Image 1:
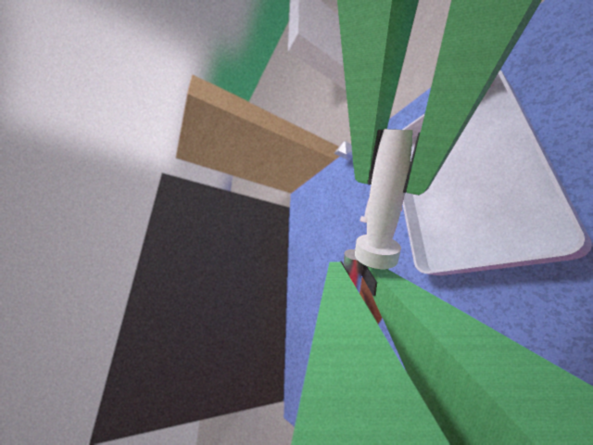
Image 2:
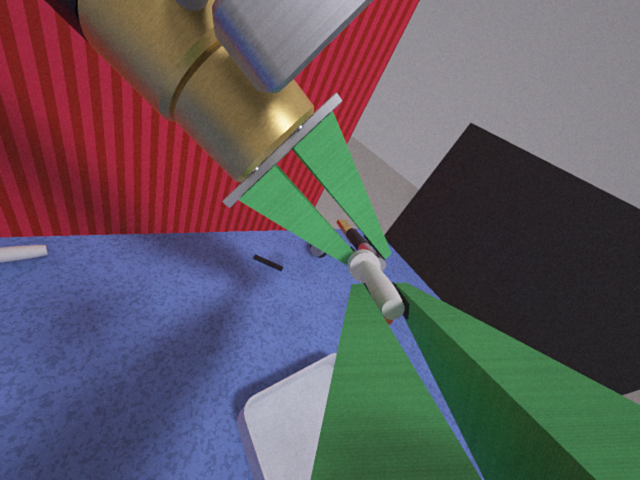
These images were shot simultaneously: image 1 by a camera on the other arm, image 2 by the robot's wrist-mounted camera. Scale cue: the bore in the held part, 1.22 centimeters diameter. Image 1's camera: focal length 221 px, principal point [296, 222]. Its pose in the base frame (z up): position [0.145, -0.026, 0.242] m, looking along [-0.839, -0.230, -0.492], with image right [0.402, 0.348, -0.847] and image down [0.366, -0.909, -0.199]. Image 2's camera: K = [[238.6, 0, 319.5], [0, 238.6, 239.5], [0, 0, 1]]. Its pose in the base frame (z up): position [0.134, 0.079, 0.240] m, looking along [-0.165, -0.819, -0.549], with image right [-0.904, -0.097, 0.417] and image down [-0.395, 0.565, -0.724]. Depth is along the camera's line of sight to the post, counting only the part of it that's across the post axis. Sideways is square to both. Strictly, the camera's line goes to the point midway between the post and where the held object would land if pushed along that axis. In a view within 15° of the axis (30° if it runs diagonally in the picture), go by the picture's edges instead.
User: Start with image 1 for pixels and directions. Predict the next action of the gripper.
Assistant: Move the held part 11.2 mm left and 8.4 mm farther from the camera. Then push it straight on.
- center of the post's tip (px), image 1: [354, 254]
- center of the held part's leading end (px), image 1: [375, 257]
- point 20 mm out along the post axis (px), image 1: [358, 222]
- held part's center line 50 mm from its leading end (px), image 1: [393, 158]
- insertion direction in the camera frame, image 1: [-0.01, 0.92, 0.40]
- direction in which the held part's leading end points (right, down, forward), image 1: [-0.01, 0.92, 0.40]
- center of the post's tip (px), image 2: [378, 265]
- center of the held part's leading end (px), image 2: [362, 263]
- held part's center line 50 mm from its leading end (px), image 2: [385, 297]
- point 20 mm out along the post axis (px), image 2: [387, 276]
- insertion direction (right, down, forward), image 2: [-0.06, -0.26, 0.96]
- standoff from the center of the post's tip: 5.4 mm
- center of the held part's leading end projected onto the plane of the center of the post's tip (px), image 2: [360, 261]
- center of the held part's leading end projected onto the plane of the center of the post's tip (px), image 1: [374, 266]
